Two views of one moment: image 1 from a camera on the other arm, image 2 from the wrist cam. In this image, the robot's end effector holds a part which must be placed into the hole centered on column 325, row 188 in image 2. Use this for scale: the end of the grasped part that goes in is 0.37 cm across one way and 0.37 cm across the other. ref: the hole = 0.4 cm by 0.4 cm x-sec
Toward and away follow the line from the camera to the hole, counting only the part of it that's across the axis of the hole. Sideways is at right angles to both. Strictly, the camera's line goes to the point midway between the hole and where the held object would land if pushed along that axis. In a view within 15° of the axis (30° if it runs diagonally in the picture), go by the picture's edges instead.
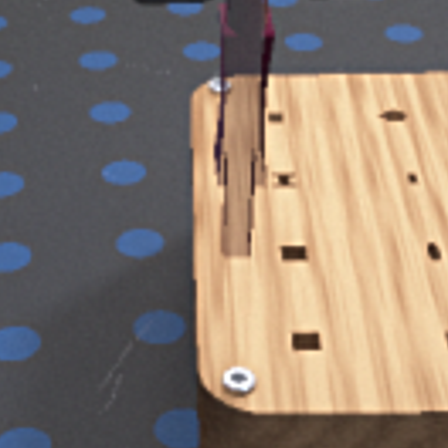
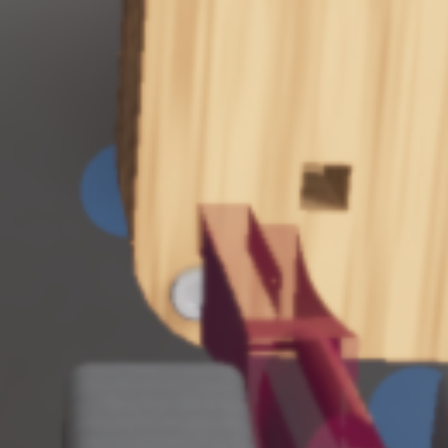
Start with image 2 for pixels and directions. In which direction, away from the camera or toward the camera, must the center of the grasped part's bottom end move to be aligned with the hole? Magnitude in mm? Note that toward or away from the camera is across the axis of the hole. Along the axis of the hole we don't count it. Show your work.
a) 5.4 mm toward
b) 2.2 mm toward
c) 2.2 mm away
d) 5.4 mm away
Image 2: tip at [222, 226], hole at [325, 188]
Image 1: tip at [235, 250], hole at [306, 341]
Let g be the gap along the axis, d the offset away from image 2's camera, and s the offset to the right in image 2
s ≈ -8.5 mm
In image 2 it looks -1.4 mm out along the axis: 0.28 g + 0.96 d + 0.08 s = -1.4
In image 1 it looks 11.8 mm out along the axis: 0.77 g - 0.52 d + 0.37 s = 11.8
Solving: g = 15.8 mm, d = -5.4 mm
=> d
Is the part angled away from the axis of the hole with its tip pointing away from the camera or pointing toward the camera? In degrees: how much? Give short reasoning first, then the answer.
If it were straight, the part would be seen about 16° from end-on
It's seen about 19° from end-on
Its back end leans 19 - 16 = 3° away from the camera, so its tip points toward the camera
=> 3 degrees toward
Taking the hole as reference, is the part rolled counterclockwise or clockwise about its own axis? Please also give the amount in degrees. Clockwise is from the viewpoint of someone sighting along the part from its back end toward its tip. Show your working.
Across its tip, its midline runs from [197, 226] to [247, 225]
Matched to the hole, that would run from [197, 225] to [247, 226]
So it's rolled about 2° counterclockwise
=> 2 degrees counterclockwise
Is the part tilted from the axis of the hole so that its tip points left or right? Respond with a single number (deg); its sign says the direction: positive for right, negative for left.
-1
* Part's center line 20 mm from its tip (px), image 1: [241, 129]
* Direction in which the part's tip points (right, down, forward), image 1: [-0.01, 0.89, 0.46]
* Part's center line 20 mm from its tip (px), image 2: [260, 313]
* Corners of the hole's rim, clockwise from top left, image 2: [302, 163], [351, 165], [347, 212], [298, 211]
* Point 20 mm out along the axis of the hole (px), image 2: [364, 254]
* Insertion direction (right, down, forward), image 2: [-0.01, -0.31, 0.95]
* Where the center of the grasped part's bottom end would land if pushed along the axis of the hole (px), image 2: [204, 176]
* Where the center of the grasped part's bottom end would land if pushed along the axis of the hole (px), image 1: [235, 339]
